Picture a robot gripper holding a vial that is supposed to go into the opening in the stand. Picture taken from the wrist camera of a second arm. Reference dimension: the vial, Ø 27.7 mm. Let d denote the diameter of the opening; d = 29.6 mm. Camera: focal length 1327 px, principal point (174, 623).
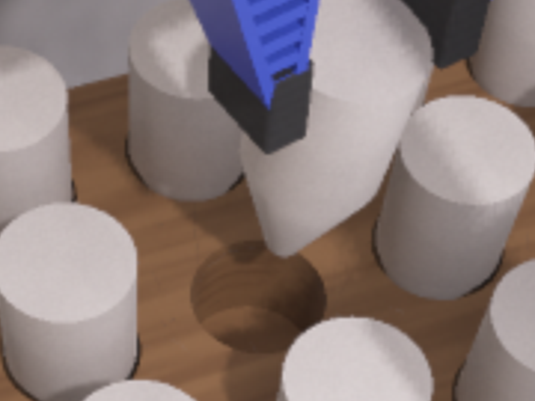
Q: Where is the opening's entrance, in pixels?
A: (258, 296)
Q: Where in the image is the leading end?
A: (282, 242)
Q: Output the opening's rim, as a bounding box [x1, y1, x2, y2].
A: [190, 240, 326, 353]
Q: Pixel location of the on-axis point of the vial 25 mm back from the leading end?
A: (311, 158)
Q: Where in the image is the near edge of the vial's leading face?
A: (280, 256)
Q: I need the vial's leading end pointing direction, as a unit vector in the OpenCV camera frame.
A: [-0.15, 0.38, 0.91]
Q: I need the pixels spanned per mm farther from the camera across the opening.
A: 3.8
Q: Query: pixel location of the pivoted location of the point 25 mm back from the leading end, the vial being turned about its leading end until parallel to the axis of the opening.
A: (296, 157)
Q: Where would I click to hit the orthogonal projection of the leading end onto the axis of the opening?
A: (265, 250)
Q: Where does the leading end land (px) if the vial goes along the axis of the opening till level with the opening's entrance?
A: (274, 288)
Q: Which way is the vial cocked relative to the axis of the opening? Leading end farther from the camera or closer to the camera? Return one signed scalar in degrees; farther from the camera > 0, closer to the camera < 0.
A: -1
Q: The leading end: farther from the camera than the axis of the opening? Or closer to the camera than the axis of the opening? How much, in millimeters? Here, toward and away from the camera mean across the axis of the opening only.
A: 2.5 mm farther
